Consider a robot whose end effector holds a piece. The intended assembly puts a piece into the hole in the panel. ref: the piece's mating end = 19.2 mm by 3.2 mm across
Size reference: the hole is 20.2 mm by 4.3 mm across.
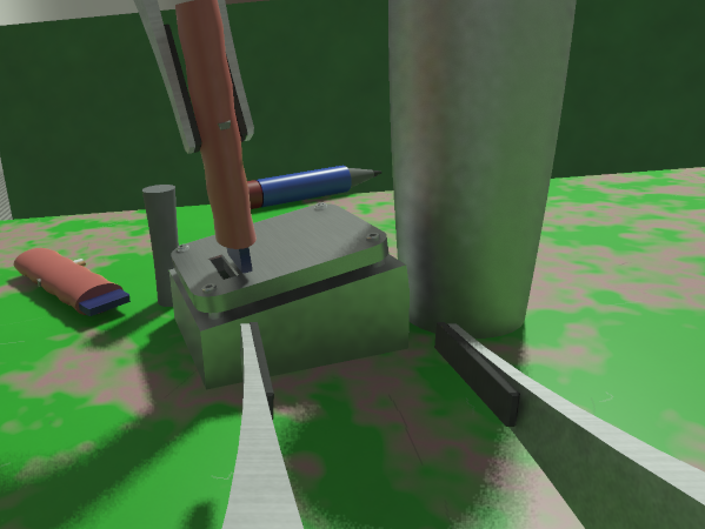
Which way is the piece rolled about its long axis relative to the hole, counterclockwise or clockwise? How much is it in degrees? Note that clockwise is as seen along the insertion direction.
Clockwise, 1 degree
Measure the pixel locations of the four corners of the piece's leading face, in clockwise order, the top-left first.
(228, 255), (237, 253), (252, 271), (242, 273)
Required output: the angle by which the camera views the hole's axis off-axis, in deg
67 degrees
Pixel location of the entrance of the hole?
(222, 266)
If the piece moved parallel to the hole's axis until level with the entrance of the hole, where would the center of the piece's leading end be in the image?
(241, 269)
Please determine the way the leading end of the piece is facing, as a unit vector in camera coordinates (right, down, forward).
[0.17, 0.92, 0.34]
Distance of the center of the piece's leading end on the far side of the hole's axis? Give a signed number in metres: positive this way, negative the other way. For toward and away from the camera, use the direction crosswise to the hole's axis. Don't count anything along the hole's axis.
-0.0060
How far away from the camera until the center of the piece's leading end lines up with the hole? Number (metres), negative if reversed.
0.0060
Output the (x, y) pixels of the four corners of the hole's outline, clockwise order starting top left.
(209, 258), (221, 255), (236, 274), (224, 278)
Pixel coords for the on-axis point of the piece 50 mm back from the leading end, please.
(213, 110)
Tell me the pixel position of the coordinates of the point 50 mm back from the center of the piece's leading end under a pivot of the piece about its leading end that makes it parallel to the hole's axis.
(205, 112)
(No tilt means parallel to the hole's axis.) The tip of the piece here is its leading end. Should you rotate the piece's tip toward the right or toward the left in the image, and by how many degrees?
Toward the right, 3°
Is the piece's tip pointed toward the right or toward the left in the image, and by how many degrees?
Toward the left, 3°
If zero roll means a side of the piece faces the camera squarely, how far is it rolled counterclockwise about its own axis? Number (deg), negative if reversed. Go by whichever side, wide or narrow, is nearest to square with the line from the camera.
12
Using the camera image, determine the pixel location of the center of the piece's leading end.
(239, 263)
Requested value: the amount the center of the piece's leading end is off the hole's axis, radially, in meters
0.0083 m
